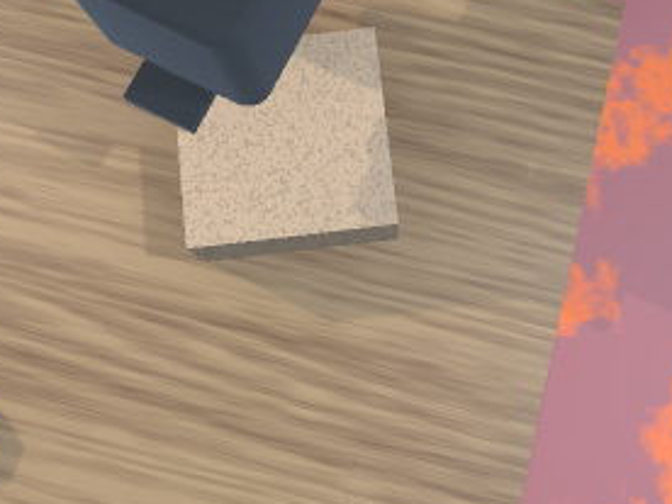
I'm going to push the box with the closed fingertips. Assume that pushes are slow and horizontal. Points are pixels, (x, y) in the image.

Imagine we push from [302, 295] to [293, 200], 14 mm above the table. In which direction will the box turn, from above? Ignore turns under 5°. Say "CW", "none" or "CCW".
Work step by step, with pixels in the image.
In the image, it goes mostly up.
The center of mass is at [287, 147].
The push's line passes through the center of mass.
Pushing up, through the center of mass, slides it with almost no turn.
Answer: none
